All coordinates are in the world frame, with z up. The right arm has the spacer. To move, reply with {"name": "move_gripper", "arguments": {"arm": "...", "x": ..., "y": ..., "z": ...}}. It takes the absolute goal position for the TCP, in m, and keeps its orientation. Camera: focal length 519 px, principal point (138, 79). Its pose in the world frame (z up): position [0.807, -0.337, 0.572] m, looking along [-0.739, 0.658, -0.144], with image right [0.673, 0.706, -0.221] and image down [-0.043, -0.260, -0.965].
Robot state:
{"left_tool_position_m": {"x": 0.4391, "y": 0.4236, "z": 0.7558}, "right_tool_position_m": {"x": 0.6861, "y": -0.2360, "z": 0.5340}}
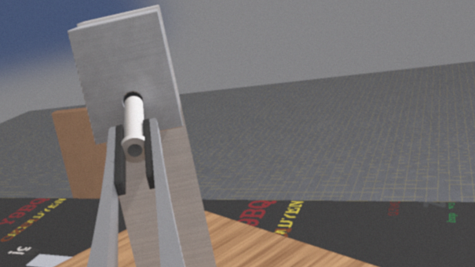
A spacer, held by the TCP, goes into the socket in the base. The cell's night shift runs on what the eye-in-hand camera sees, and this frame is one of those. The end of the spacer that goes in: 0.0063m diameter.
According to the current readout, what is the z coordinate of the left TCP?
0.7558 m

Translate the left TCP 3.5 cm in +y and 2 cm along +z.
{"name": "move_gripper", "arguments": {"arm": "left", "x": 0.4391, "y": 0.4586, "z": 0.7758}}
